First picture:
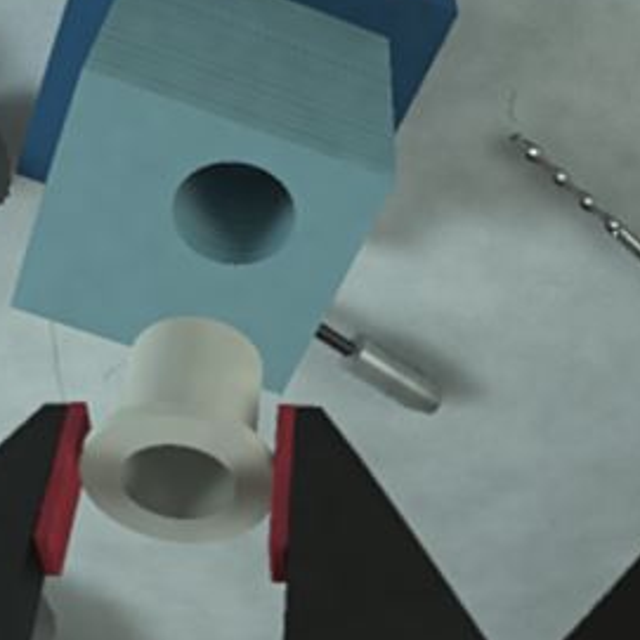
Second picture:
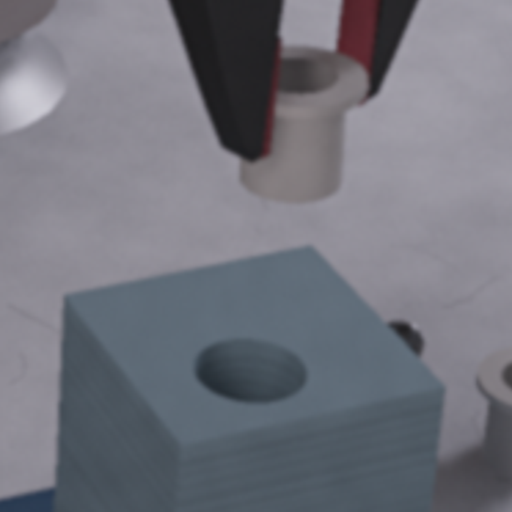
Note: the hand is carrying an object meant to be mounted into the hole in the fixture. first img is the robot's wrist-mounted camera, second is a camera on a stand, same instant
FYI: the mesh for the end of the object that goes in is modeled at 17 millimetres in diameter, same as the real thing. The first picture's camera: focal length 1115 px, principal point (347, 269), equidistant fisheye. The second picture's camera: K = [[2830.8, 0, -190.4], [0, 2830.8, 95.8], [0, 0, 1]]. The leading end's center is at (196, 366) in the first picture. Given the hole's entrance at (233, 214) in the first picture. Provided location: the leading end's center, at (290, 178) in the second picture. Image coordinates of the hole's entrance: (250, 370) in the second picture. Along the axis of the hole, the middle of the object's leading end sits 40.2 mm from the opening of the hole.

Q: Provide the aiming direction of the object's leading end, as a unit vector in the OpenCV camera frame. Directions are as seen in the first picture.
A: [0.02, -0.63, 0.77]
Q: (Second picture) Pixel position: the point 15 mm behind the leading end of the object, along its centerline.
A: (294, 98)
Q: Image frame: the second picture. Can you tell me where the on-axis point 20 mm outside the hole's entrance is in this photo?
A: (258, 273)
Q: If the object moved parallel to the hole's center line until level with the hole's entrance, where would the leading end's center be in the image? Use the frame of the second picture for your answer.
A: (272, 378)
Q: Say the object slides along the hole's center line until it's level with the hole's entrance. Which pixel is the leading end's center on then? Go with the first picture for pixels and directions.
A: (225, 192)
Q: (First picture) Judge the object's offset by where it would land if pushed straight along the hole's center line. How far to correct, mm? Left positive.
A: -1.8 mm
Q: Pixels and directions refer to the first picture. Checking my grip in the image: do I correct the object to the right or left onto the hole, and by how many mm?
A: Right, 1.8 mm
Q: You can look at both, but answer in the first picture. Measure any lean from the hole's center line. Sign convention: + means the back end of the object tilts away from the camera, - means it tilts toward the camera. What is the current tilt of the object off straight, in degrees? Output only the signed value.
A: +2
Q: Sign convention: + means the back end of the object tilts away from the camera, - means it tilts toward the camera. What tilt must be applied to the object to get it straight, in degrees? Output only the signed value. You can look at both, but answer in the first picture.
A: -2
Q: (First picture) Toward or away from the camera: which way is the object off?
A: Toward the camera
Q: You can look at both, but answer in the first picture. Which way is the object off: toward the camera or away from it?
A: Toward the camera, 4.0 mm.
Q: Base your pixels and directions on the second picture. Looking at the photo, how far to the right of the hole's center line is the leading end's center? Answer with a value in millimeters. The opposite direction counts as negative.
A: 4.0
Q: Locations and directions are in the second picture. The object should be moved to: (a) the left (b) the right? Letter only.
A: a
